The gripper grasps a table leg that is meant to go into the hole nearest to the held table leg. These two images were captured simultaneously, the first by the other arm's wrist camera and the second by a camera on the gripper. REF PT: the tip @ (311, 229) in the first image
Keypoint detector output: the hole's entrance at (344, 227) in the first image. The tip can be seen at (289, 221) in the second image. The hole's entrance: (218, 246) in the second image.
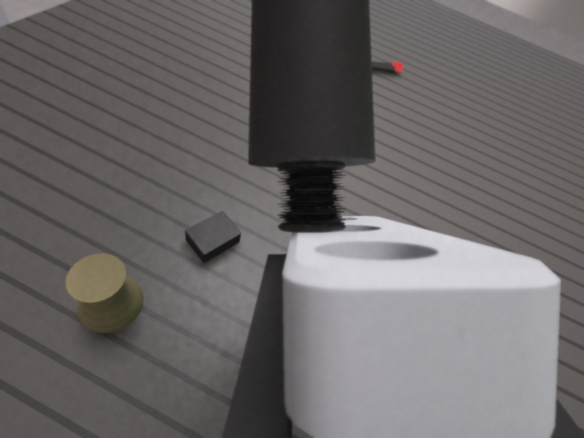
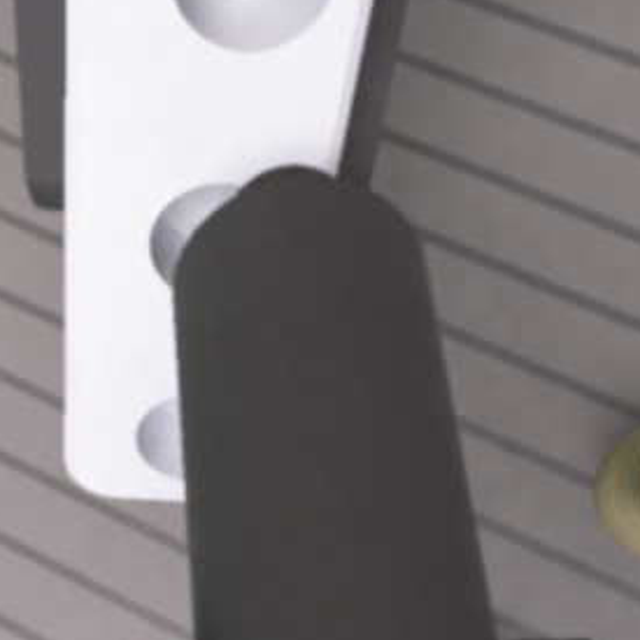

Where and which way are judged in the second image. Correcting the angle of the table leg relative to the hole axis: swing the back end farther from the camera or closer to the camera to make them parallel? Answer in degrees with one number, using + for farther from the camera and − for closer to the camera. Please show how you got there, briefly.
If it were straight, the table leg would be seen about 32° from end-on
It's seen about 32° from end-on
Its back end leans 32 - 32 = 0°
=> 0
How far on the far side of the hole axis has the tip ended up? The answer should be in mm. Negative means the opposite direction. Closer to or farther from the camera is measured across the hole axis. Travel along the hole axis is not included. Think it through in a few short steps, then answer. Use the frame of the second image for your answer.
The second image: tip at (289, 221), hole at (218, 246)
The first image: tip at (311, 229), hole at (344, 227)
Let g be the gap along the axis, d the offset away from the second image's camera, and s the offset to the right in the second image
s ≈ 8.8 mm
In the second image it looks -2.5 mm out along the axis: 0.54 g + 0.84 d - 0.05 s = -2.5
In the first image it looks -0.3 mm out along the axis: 1.0 g + 0.09 d - 0.03 s = -0.3
Solving: g = 0.2 mm, d = -2.6 mm
=> -2.6
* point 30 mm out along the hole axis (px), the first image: (344, 101)
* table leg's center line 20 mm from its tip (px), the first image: (310, 140)
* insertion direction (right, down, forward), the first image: [0.01, 1.00, 0.07]
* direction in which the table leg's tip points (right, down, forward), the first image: [0.01, 1.00, 0.08]
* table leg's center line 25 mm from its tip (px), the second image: (305, 349)
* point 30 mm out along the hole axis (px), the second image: (225, 407)
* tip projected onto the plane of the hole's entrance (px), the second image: (288, 220)
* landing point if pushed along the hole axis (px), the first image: (311, 230)
